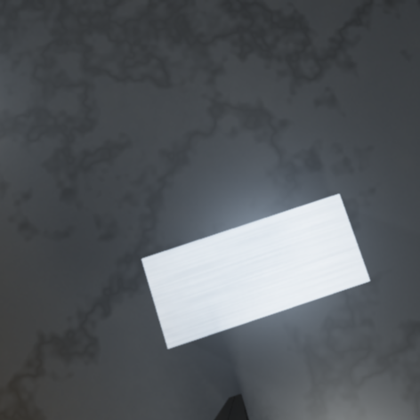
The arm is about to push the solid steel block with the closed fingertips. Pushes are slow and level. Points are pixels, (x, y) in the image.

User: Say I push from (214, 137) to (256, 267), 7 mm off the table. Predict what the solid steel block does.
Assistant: It slides along with almost no turn.

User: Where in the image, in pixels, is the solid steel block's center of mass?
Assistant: (256, 269)

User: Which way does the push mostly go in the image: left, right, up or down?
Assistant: down
